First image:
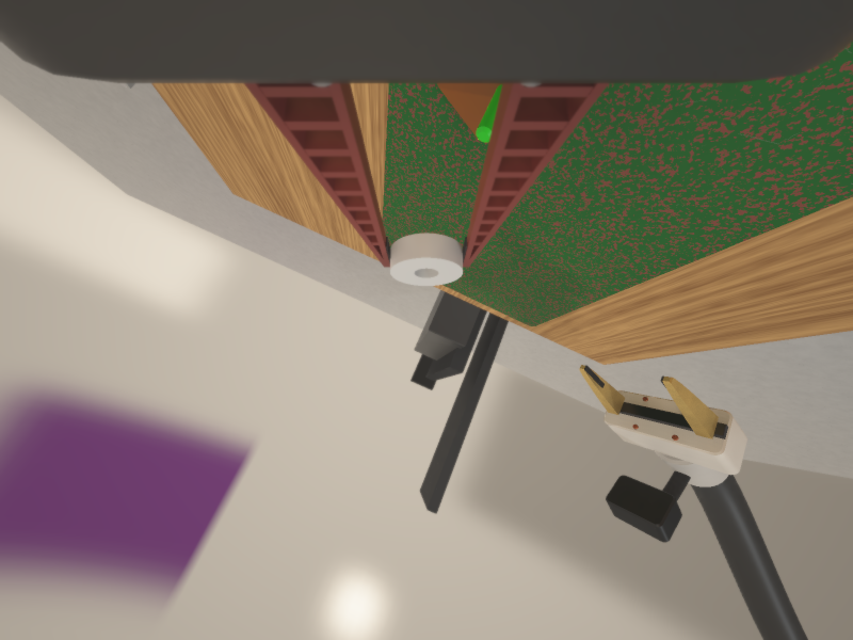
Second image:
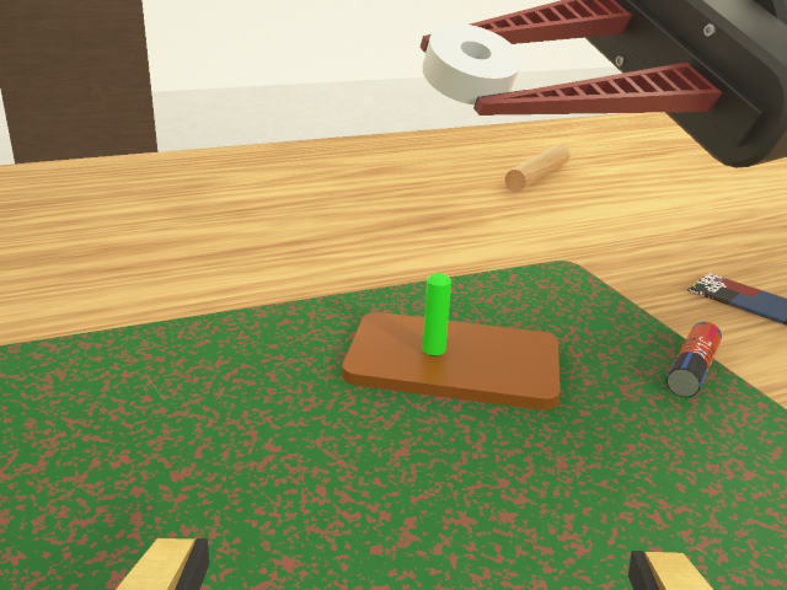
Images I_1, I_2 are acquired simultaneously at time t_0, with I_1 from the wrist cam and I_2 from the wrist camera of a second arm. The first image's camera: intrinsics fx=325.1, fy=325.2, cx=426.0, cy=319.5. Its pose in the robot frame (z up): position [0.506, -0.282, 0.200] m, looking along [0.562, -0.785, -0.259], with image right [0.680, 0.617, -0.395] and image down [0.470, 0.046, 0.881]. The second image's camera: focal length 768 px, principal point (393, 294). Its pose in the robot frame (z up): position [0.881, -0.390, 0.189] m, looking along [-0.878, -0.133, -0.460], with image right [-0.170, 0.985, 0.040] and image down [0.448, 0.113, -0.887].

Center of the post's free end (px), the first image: (483, 137)
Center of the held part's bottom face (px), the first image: (426, 250)
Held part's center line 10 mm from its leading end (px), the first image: (426, 269)
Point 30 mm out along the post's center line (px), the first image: (464, 176)
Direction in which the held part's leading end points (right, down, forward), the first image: [0.00, -0.97, 0.25]
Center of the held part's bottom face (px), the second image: (466, 77)
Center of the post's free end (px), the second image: (439, 276)
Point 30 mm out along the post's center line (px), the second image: (444, 211)
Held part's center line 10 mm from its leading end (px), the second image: (474, 55)
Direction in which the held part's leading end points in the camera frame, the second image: [-0.22, 0.65, 0.73]
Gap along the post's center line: 83.6 mm
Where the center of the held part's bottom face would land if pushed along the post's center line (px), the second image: (450, 273)
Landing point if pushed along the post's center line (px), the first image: (485, 128)

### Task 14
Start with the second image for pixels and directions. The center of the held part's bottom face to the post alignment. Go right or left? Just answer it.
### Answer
Left

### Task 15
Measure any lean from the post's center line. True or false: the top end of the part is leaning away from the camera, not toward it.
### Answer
False

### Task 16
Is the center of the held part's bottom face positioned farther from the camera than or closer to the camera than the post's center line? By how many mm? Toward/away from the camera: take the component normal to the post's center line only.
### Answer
3.7 mm farther

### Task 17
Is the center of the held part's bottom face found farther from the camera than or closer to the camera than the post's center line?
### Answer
Farther

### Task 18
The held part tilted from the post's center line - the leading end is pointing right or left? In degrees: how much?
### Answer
12.3° left
